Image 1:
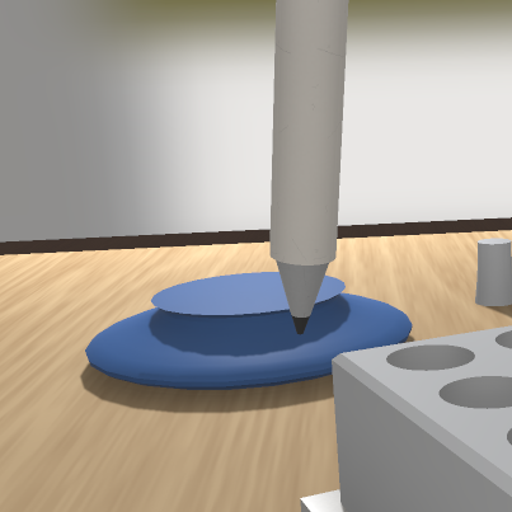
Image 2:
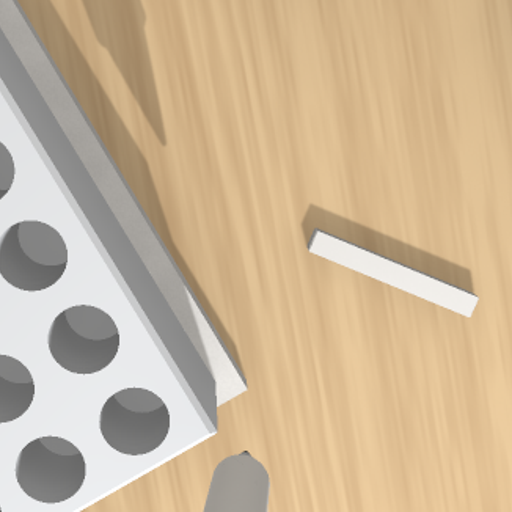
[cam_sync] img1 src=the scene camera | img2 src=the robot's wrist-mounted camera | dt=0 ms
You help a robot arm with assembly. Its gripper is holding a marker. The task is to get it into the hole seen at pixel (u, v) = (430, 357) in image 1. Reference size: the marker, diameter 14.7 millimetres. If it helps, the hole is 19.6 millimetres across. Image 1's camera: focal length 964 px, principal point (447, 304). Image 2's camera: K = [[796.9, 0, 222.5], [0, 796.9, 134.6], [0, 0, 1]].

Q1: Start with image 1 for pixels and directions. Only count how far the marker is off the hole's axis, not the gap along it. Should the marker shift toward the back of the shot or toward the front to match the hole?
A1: Toward the front

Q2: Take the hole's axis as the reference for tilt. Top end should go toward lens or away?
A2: away

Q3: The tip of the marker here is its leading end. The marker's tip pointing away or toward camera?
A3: away

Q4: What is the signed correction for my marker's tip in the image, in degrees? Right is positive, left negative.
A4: 6°

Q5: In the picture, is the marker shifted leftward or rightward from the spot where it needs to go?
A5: It's shifted leftward.
